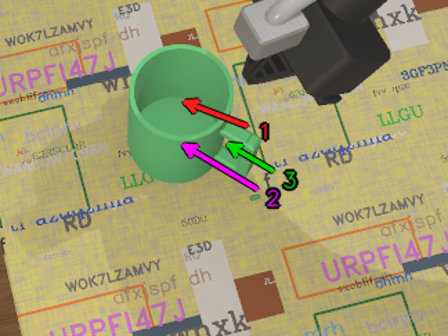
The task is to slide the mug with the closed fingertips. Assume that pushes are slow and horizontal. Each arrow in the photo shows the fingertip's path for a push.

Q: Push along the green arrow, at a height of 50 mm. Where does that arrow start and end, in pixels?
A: From (272, 170) to (229, 145)

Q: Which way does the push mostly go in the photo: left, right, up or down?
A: left

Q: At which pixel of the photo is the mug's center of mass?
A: (184, 123)

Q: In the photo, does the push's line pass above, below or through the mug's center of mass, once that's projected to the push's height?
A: Through it

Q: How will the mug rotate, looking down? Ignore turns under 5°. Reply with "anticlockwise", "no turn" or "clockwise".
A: no turn
